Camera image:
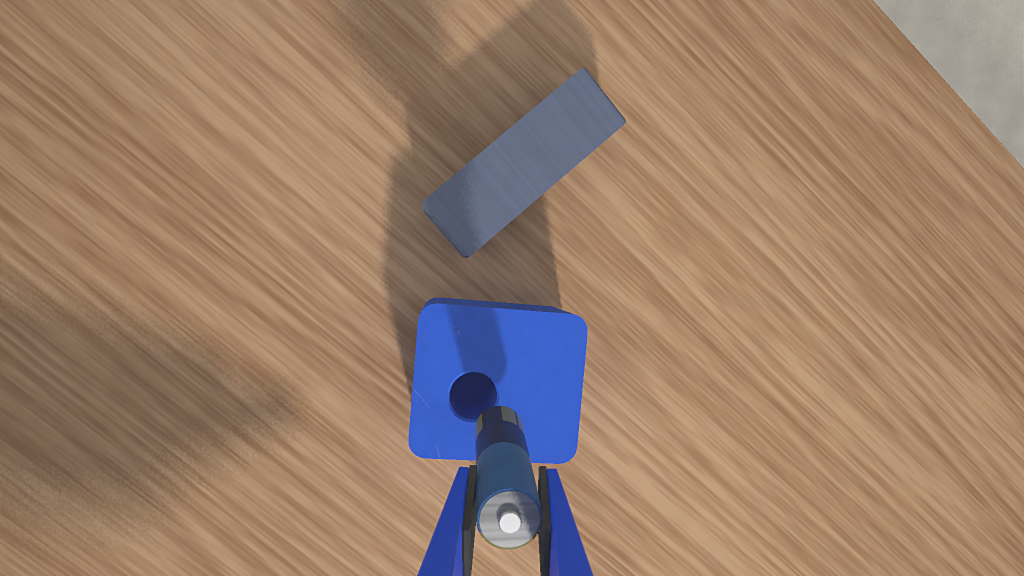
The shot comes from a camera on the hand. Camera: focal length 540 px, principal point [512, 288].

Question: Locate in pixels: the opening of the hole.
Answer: [473, 396]
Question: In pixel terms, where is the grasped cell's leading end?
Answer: [499, 427]
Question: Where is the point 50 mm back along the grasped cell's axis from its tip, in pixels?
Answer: [509, 519]
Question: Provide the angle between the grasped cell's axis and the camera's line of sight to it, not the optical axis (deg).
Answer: 22°
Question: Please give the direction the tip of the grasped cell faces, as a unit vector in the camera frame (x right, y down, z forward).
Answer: [-0.07, -0.14, 0.99]
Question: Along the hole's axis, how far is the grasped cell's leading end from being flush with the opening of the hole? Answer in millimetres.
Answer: Can't tell exactly when looking along the axis: probably 8 to 27 mm. A side view would help.
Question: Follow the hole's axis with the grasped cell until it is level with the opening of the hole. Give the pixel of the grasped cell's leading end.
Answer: [495, 417]
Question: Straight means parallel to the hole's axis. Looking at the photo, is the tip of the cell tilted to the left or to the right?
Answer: To the right.
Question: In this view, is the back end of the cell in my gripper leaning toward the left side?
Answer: Yes
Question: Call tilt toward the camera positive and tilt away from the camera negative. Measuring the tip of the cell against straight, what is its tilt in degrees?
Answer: +4°
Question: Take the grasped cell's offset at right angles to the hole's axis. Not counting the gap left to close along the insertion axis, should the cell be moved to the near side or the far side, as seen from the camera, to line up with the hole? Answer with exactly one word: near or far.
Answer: near
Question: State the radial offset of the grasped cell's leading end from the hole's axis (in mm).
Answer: 10 mm
